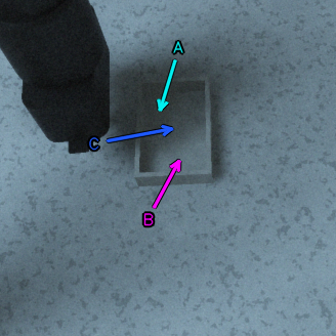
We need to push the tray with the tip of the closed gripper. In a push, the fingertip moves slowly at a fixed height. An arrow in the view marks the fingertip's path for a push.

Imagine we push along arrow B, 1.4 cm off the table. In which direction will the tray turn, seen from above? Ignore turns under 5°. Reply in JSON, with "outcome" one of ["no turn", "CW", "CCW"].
{"outcome": "CCW"}
